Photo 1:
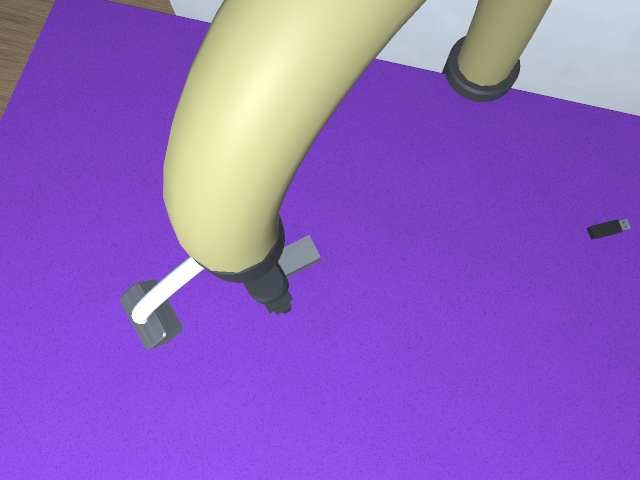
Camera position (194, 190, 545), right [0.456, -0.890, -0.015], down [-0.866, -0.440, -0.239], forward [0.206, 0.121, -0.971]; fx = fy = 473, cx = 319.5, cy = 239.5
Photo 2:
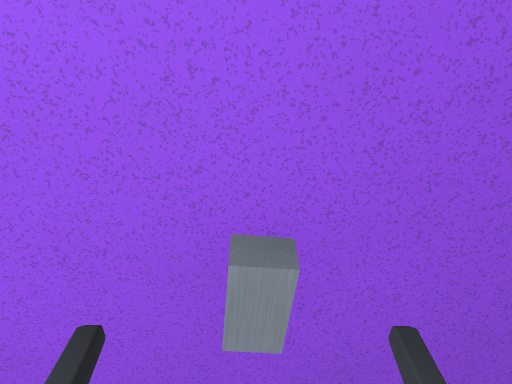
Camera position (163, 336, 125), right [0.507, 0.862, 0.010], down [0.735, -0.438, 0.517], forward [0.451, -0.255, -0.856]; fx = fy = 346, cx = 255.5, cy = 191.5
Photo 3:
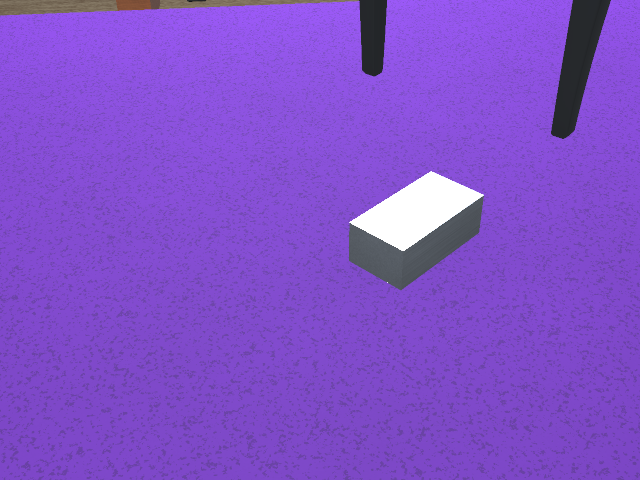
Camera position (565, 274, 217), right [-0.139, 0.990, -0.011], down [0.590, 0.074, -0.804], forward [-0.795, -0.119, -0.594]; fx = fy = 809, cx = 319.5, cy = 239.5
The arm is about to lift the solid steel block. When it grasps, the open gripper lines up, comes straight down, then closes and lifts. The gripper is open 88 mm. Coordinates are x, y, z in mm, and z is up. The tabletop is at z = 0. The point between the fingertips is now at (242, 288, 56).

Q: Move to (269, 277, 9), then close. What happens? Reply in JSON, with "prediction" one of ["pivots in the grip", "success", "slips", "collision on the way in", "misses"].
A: {"prediction": "success"}

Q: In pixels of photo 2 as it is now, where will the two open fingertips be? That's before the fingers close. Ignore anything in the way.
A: (162, 285) and (351, 286)

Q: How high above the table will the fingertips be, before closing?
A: 9 mm

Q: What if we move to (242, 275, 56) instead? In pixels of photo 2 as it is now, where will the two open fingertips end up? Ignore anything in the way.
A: (71, 346) and (349, 346)

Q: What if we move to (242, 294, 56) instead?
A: (117, 325) and (406, 326)
